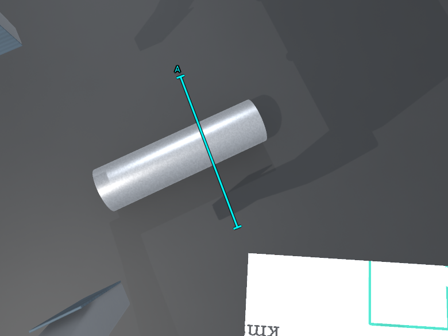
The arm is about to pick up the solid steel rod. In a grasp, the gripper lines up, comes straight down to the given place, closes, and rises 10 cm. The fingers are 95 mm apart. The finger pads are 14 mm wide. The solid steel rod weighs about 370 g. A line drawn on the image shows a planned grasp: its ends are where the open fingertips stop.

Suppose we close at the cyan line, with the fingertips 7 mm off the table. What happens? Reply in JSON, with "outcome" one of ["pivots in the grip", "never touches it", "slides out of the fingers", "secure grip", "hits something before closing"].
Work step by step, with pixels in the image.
Open fingertips: (180, 76) and (237, 227)
Way in: clear.
The fingers overlap it by 18 mm from their tips.
Width at the pads: 25 mm
Once gripped, the pads press on it head-on.
Weight: about 370 g
Center of mass: (181, 154), 15 mm horizontally from the middle of where it's gripped
The pads can hold that.
Answer: {"outcome": "secure grip"}
